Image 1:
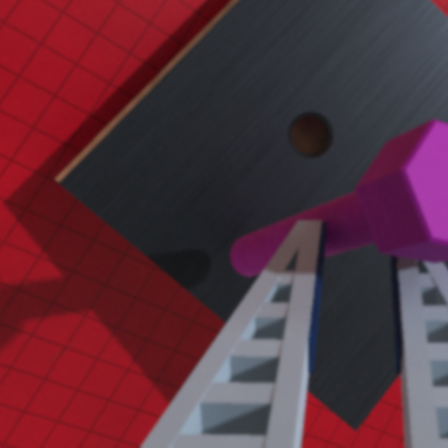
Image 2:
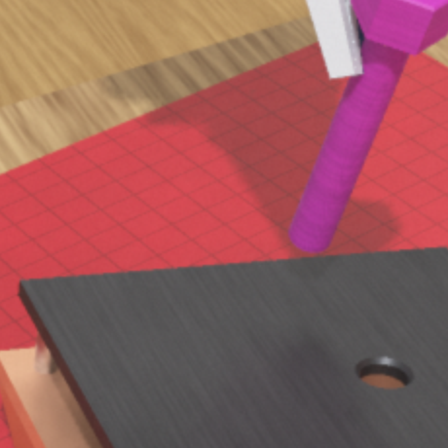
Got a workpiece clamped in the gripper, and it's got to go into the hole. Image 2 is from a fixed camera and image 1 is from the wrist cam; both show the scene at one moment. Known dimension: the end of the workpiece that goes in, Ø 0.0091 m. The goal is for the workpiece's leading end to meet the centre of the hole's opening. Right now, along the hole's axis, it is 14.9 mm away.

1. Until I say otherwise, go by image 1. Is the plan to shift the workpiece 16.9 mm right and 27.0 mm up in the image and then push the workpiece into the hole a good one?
Not yet. Swing the workpiece's back end 15.5° left and 15.7° down in the image, pivoting on its tip. Then make that move, and slide it straight in.
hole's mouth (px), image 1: [310, 135]
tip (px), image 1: [249, 255]
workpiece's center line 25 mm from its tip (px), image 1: [297, 239]
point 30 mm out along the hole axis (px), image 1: [338, 135]
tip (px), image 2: [310, 235]
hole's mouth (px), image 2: [384, 372]
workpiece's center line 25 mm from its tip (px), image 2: [342, 156]
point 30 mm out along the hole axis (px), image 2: [408, 241]
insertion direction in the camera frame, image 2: [-0.22, 0.90, 0.38]
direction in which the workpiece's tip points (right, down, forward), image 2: [-0.38, 0.67, 0.64]
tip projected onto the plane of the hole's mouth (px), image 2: [300, 297]
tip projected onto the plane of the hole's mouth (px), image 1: [242, 244]

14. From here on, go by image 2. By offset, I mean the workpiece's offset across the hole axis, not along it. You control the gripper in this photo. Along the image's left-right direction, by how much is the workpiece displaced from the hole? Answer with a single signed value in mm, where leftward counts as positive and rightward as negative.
+19.5 mm

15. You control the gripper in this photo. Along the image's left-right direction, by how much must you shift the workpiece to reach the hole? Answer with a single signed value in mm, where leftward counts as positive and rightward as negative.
-19.5 mm
